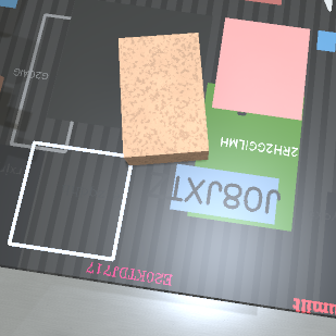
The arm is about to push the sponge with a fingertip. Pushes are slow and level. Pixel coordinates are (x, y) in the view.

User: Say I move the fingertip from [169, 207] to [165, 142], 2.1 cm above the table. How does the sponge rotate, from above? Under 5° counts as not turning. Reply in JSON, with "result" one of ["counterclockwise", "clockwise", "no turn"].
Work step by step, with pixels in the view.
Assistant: In the view, it goes mostly up.
The center of mass is at [163, 99].
The push's line passes through the center of mass.
Pushing up, through the center of mass, slides it with almost no turn.
Answer: {"result": "no turn"}
